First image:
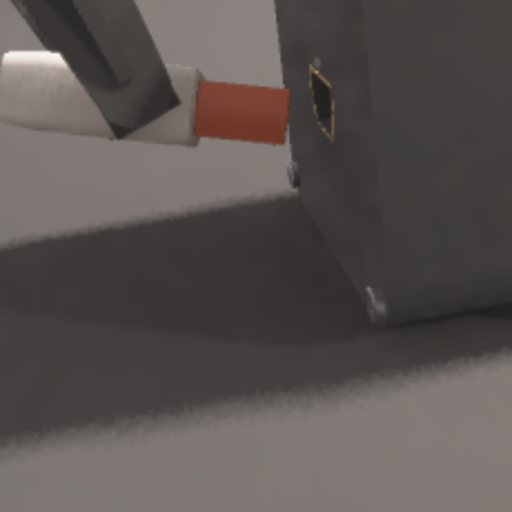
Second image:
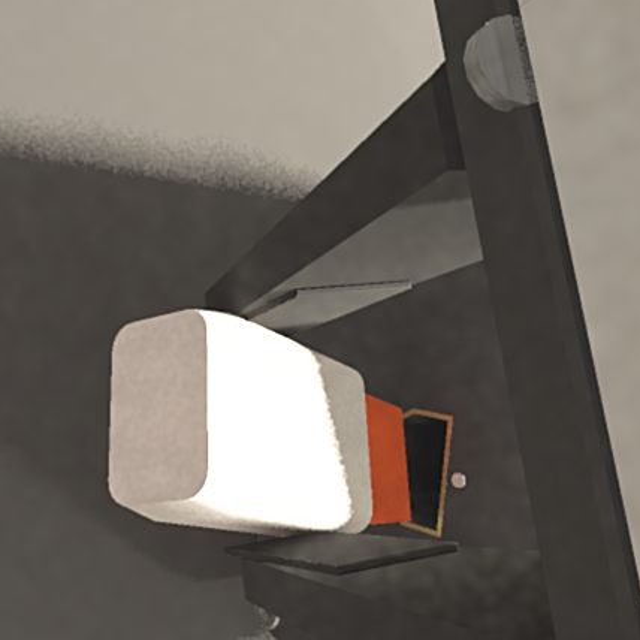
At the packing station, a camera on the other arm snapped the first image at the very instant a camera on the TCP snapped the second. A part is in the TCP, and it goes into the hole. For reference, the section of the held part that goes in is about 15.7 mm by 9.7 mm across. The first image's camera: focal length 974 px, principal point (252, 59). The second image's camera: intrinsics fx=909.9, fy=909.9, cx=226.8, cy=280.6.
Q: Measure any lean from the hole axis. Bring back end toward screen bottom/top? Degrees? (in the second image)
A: Toward screen bottom, 9°

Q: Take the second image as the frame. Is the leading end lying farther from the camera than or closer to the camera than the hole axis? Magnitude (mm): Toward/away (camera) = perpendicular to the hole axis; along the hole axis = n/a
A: 1.8 mm farther

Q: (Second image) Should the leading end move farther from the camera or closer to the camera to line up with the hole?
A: closer

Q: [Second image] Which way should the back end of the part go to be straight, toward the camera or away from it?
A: Away from the camera, by 15°.

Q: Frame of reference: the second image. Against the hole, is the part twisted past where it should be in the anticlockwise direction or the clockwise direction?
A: anticlockwise
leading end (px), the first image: (287, 118)
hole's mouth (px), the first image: (322, 103)
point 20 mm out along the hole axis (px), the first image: (214, 120)
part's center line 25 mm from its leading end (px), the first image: (151, 104)
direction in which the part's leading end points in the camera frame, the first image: [0.99, 0.10, -0.03]
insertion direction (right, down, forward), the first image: [0.98, -0.15, 0.13]
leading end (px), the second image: (375, 467)
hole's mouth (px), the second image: (414, 468)
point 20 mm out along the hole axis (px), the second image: (322, 475)
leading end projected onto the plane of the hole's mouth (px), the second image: (404, 465)
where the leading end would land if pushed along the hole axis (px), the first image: (323, 113)
